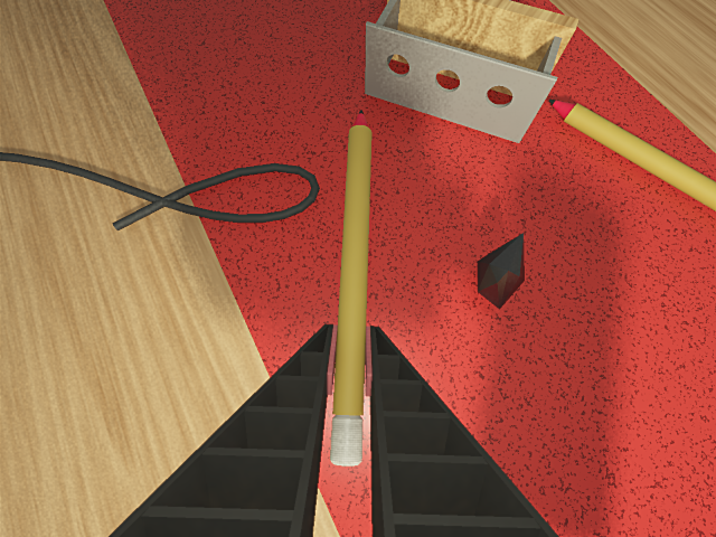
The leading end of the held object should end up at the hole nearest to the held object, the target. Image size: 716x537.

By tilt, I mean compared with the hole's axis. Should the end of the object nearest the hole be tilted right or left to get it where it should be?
right
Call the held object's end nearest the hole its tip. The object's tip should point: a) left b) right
b
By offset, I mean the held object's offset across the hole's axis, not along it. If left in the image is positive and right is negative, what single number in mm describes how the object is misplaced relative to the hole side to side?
+5 mm
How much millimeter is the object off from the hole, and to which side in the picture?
5 mm to the left
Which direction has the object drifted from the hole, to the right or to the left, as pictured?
It has drifted to the left.
